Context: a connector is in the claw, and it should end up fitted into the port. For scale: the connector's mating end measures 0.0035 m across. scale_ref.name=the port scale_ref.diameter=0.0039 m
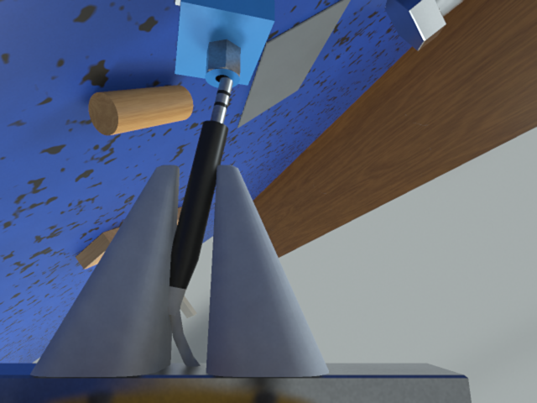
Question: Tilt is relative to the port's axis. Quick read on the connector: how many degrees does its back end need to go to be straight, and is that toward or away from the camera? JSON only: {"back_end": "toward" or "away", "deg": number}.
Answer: {"back_end": "toward", "deg": 2}
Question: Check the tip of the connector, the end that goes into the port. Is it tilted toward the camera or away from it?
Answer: Toward the camera
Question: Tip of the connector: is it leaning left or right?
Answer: Right.
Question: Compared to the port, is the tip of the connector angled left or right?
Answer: Right.
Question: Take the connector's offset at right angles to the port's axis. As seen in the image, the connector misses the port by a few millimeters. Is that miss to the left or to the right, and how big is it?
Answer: To the right, 1.2 mm
